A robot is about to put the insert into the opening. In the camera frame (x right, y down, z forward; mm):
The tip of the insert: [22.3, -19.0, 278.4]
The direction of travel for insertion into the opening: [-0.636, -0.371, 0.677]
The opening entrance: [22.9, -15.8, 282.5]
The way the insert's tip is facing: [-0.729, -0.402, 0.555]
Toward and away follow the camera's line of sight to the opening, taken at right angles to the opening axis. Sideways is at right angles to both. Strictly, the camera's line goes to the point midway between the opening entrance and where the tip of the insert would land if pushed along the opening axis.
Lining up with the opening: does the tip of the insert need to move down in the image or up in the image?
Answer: Down
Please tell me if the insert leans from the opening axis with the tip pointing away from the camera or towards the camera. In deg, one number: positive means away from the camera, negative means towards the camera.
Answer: -9
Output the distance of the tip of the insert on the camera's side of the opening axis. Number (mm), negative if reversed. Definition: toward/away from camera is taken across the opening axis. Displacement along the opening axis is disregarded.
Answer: 4.1
